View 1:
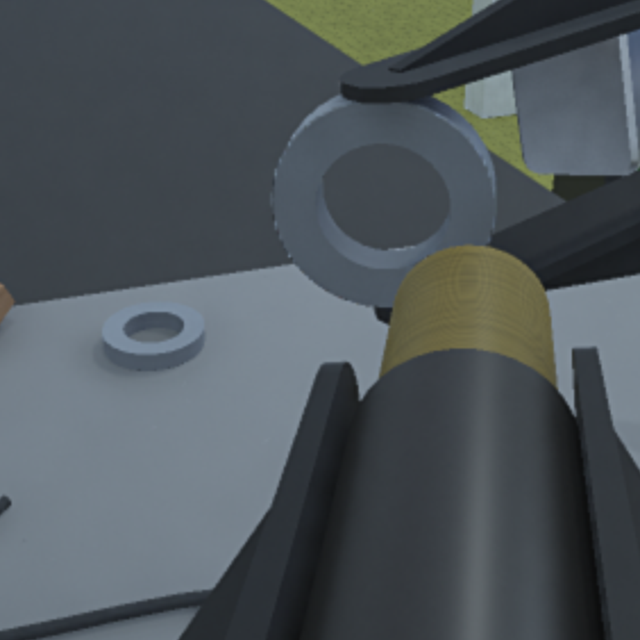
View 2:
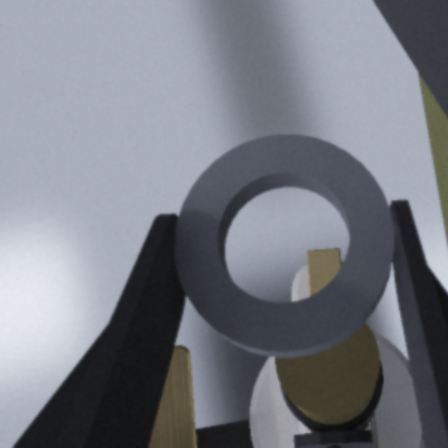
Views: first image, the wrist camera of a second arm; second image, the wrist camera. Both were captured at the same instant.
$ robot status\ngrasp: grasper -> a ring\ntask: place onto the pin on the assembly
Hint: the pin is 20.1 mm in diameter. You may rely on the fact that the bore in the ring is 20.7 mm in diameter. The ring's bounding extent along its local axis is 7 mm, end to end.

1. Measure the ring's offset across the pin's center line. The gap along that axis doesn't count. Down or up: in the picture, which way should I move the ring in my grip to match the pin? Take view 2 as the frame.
down
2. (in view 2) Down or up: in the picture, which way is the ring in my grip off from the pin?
up
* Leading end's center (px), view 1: (383, 207)
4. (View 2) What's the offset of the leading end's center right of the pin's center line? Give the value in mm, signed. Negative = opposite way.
-5.3
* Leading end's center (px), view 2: (287, 246)
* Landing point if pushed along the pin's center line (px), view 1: (359, 292)
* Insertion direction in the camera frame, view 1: [-0.04, 0.34, -0.94]
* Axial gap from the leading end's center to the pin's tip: 28.8 mm
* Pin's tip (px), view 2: (327, 358)
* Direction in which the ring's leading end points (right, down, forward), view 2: [0.09, 0.47, 0.88]
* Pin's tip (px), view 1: (471, 317)
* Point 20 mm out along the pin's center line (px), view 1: (474, 253)
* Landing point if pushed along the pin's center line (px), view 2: (299, 286)
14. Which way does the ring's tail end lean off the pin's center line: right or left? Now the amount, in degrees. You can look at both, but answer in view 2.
Left, 1°
